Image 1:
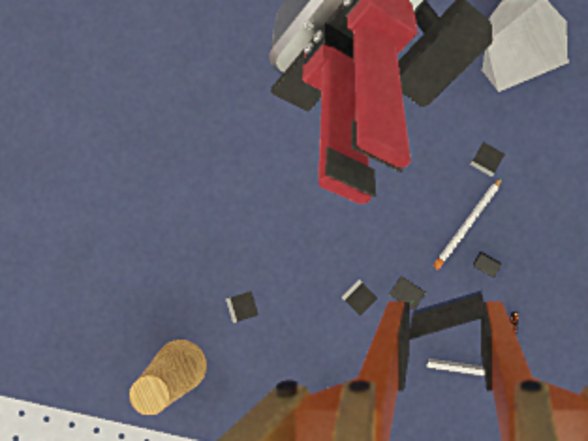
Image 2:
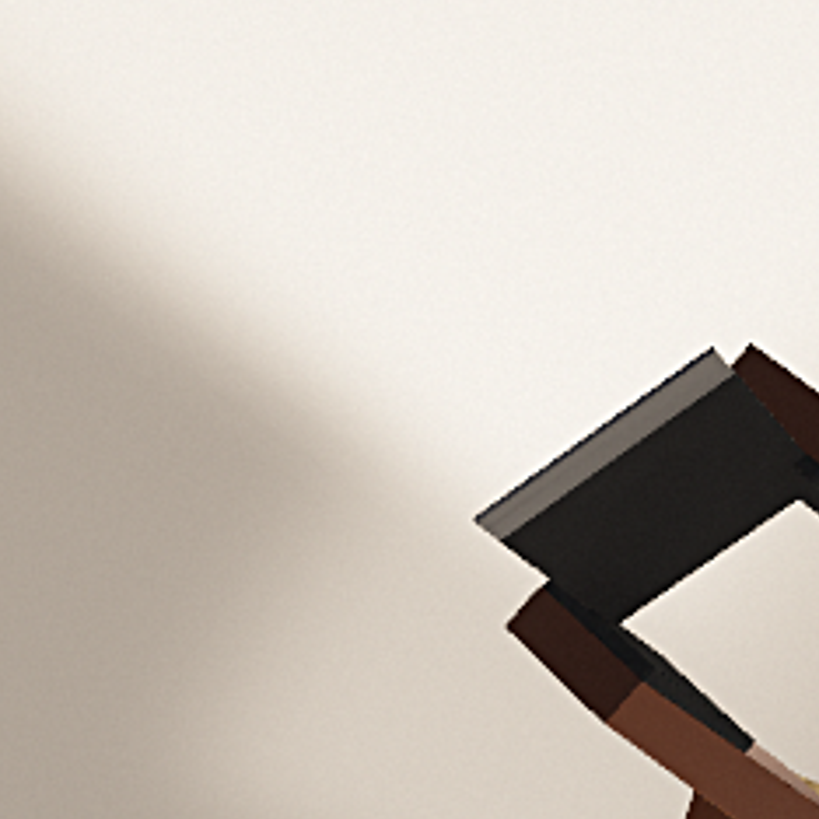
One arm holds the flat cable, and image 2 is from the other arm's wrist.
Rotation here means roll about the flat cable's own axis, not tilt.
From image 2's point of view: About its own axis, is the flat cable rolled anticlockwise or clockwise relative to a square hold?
Clockwise

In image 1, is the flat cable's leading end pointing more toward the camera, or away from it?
Away
